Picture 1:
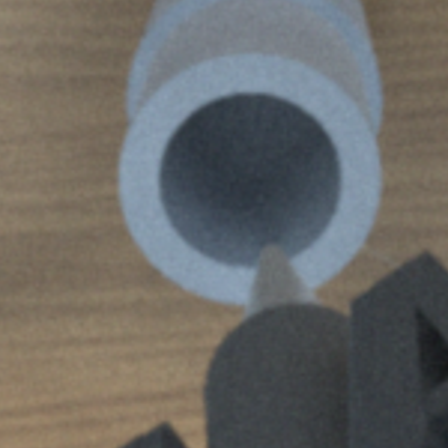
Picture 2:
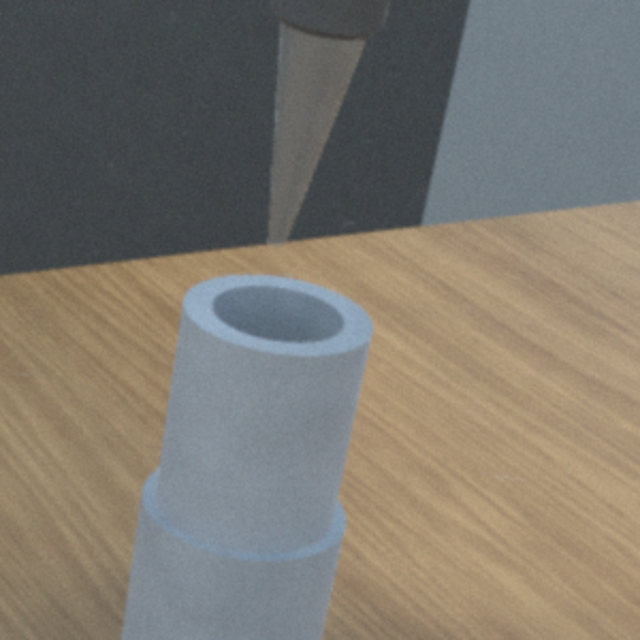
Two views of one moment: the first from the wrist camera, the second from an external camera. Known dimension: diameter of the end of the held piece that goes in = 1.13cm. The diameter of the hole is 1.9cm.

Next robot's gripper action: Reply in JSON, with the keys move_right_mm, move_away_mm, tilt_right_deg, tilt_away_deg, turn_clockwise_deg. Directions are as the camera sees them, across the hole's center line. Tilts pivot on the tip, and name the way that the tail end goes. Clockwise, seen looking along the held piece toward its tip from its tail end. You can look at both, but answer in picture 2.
{"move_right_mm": 1.9, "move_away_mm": 4.1, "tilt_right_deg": -2, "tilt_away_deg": 3, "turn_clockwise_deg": 0}
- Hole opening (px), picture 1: (250, 181)
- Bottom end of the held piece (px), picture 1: (271, 256)
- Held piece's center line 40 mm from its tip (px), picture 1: (304, 435)
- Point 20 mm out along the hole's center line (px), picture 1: (246, 245)
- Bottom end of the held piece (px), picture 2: (276, 243)
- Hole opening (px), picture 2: (278, 313)
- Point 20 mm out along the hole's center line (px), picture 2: (301, 179)
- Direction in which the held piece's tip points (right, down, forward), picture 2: [-0.12, 0.82, 0.56]
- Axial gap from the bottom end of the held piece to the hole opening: 11.9 mm
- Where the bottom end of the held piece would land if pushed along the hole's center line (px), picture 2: (262, 322)
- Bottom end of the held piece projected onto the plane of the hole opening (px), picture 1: (272, 216)
